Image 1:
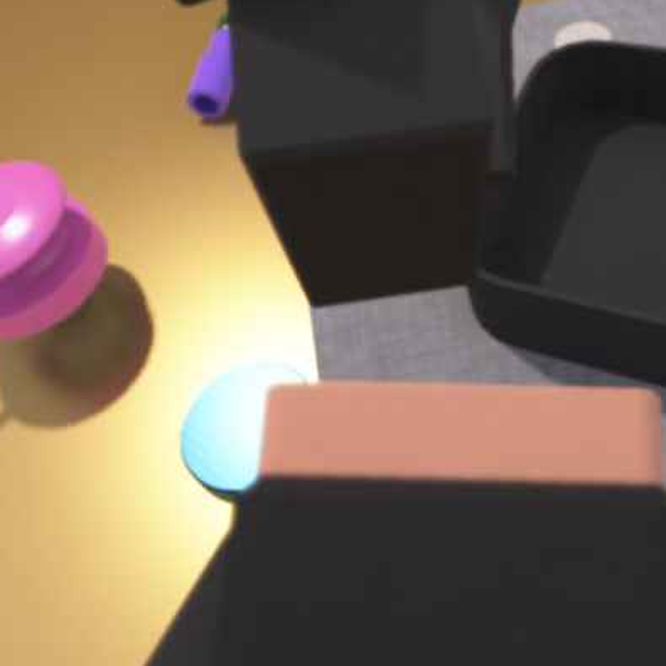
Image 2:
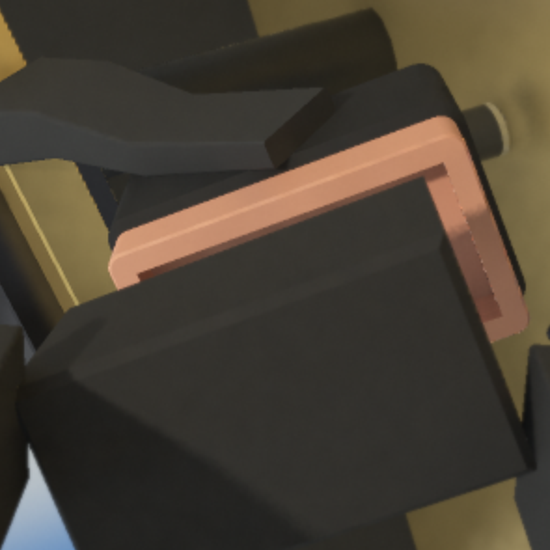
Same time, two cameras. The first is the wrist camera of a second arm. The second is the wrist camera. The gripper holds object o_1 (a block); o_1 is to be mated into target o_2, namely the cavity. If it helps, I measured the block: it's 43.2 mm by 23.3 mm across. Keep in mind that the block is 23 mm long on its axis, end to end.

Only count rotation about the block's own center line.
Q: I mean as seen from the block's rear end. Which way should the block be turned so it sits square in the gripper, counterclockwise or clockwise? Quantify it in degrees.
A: 24° clockwise
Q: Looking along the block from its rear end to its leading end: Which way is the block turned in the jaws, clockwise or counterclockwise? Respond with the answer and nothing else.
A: Counterclockwise
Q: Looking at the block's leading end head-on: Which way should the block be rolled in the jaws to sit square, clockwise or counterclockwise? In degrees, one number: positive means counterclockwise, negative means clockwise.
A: 24
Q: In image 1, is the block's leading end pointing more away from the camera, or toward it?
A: Toward
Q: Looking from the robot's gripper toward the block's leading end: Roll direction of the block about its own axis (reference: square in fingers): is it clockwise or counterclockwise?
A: Counterclockwise
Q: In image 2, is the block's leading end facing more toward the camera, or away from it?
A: Away
